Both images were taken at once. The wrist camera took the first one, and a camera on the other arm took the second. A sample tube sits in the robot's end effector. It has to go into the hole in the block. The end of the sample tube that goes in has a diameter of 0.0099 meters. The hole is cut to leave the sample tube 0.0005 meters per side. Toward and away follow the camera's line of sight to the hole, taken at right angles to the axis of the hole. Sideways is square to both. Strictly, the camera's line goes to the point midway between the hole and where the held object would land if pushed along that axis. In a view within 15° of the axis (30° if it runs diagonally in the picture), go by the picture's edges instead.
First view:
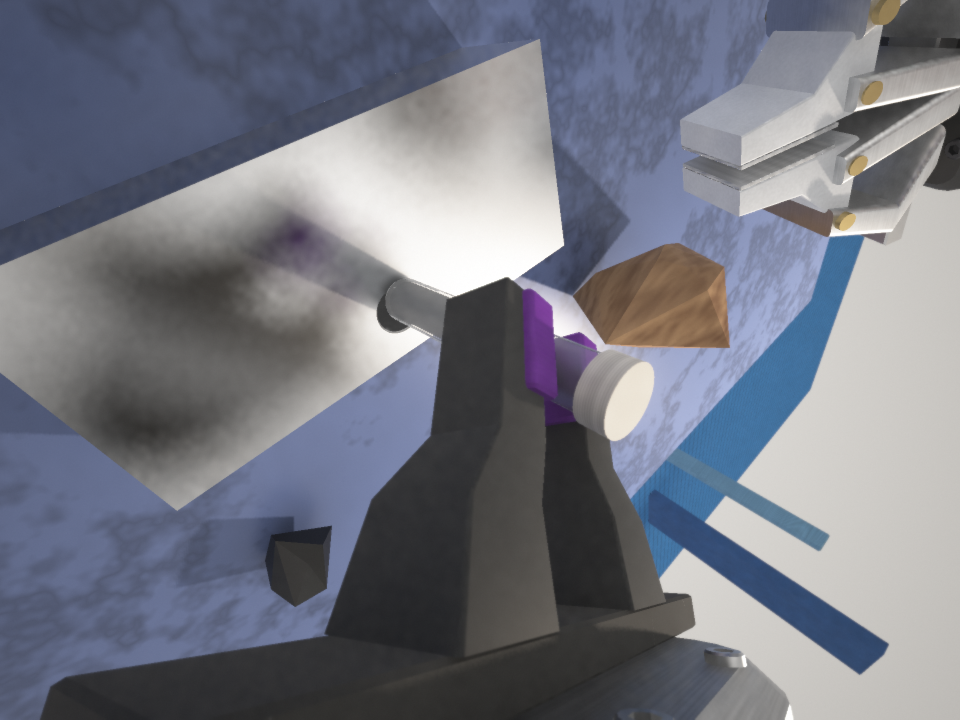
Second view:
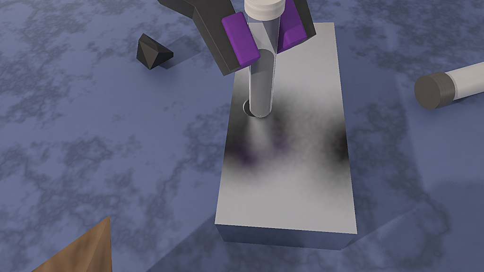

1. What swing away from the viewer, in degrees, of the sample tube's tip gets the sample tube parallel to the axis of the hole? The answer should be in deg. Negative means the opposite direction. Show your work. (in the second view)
If it were straight, the sample tube would be seen about 37° from end-on
It's seen about 34° from end-on
Its back end leans 37 - 34 = 3° toward the viewer, so its tip points away from the viewer
So: -3
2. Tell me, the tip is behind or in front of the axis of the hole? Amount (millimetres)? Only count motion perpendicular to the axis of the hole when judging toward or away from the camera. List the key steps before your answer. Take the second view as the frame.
The second view: tip at [260, 109], hole at [255, 106]
The first view: tip at [402, 298], hole at [399, 309]
Let g be the gap along the axis, d the offset away from the second view's camera, and s the offset to the right in the second view
s ≈ 2.2 mm
In the second view it looks -1.2 mm out along the axis: 0.61 g + 0.79 d - 0.01 s = -1.2
In the first view it looks -0.7 mm out along the axis: 0.59 g - 0.33 d - 0.73 s = -0.7
Solving: g = 0.5 mm, d = -1.9 mm
So: in front, 1.9 mm
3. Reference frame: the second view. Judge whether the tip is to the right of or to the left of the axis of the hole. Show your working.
Tip at [260, 109], hole at [255, 106]
Gap along the axis ≈ 0.4 mm
Pushed straight in, it lands at [260, 109]
Its miss has a component of 4.8 px to the right
Scale that way ≈ 2.2 px/mm
Offset = 4.8 / 2.2 = 2.2 mm
So: right
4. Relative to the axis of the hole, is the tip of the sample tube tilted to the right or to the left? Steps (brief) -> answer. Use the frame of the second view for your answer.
Tip at [260, 109]
50 mm back along its center line: [264, 16]
If it were straight, that would be at [257, 11]
The difference has a component of 6.4 px to the right
At about 3.25 px/mm, that's 6.4 / 3.25 = 2.0 mm
Its back end leans asin(2.0 / 50) = 2° that way, so its tip points to the left
So: left
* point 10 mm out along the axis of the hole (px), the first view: [423, 324]
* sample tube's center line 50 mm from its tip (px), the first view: [579, 379]
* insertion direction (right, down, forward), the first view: [-0.63, -0.40, 0.67]
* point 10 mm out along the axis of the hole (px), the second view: [254, 92]
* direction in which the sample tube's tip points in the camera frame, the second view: [0.03, 0.49, 0.87]
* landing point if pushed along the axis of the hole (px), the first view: [401, 298]
